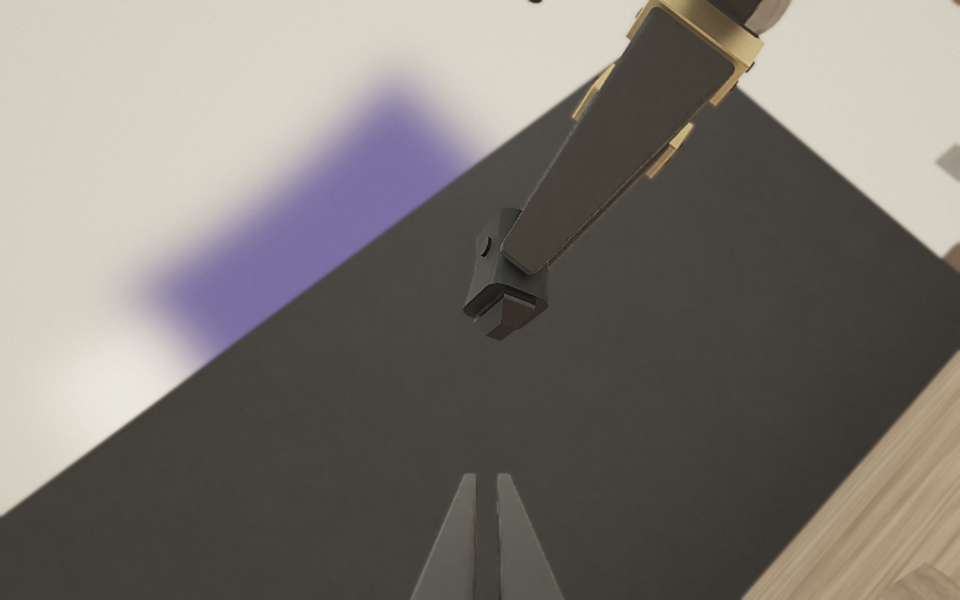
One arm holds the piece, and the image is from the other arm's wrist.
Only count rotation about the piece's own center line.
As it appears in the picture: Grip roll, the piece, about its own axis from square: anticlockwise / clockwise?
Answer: clockwise
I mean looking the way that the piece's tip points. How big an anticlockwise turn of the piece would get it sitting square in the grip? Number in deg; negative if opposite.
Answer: -7
